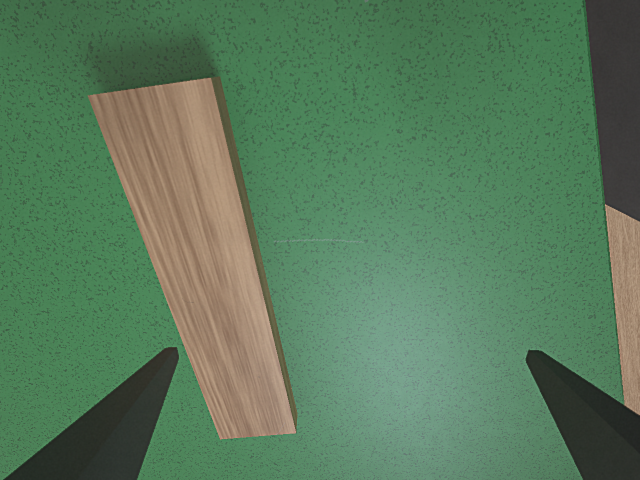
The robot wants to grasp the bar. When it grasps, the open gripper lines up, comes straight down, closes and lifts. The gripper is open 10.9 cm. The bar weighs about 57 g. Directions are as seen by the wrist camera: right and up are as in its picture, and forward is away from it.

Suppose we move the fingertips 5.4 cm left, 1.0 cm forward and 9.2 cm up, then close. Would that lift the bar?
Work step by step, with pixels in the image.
Open fingertips: (32, 72) and (351, 73)
Their height above the table: 0.8 cm
Way in: clear.
The fingers overlap it by 0.4 cm from their tips.
They only catch its edge, so the first finger pushes it aside.
Answer: No.

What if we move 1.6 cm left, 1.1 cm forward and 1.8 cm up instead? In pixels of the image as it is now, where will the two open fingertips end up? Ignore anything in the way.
(144, 290) and (461, 292)

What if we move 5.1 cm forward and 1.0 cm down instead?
(221, 340) and (462, 342)
